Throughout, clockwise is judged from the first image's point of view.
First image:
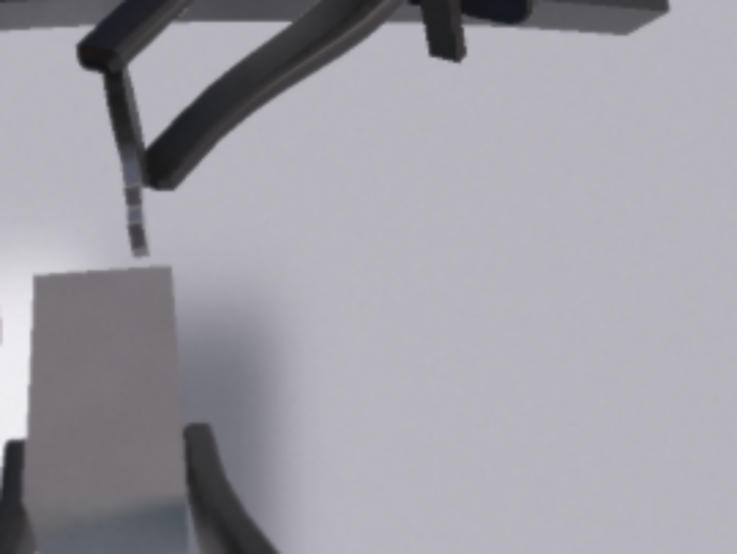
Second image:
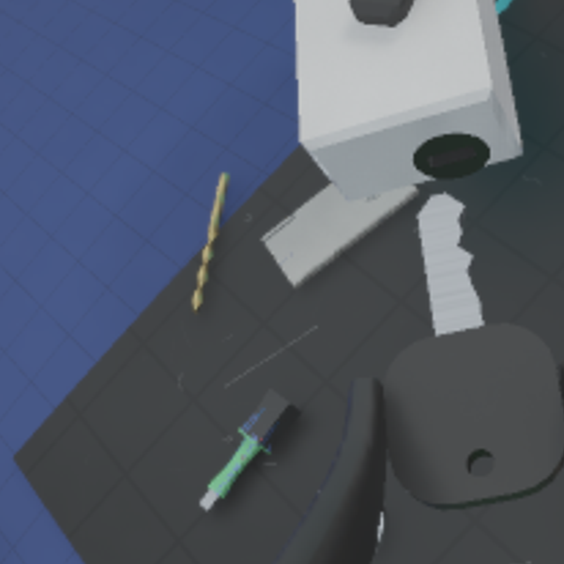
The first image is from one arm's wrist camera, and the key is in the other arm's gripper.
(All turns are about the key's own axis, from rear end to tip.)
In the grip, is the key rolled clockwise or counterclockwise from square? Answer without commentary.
Clockwise
